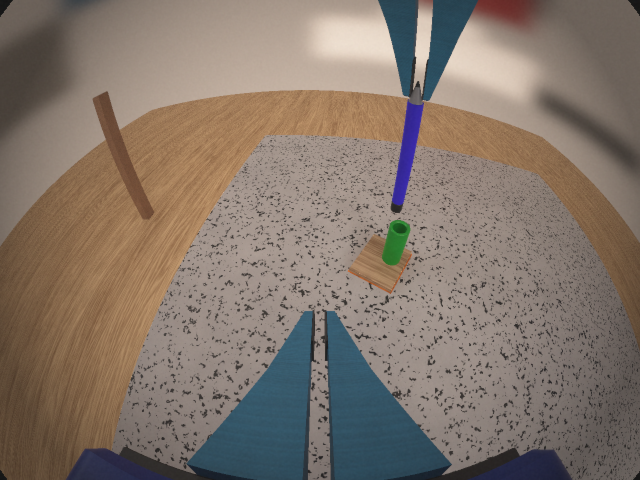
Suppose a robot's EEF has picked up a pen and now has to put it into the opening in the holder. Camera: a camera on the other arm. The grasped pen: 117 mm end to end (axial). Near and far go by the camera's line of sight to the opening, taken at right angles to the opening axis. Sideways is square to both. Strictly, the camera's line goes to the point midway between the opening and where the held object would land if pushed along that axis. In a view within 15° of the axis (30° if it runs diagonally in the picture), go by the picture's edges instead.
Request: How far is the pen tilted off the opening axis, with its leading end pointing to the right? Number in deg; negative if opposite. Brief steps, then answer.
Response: Leading end at (395, 209)
50 mm back along its center line: (405, 165)
If it were straight, that would be at (406, 161)
The difference has a component of 0.1 px to the left
At about 1.32 px/mm, that's 0.1 / 1.32 = 0.1 mm
Its rear end leans asin(0.1 / 50) = 0° that way
So: 0
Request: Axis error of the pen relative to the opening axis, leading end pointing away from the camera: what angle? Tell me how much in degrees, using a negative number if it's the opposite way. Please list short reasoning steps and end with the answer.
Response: If it were straight, the pen would be seen about 49° from end-on
It's seen about 42° from end-on
Its rear end leans 49 - 42 = 7° nearer to the camera, so its leading end points further from the camera
So: +7
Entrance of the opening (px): (400, 227)
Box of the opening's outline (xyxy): [393, 222, 407, 232]
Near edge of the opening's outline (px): (398, 232)
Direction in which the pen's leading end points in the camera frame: [0.09, 0.54, 0.84]
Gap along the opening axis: 20.4 mm
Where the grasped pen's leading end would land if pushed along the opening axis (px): (392, 225)
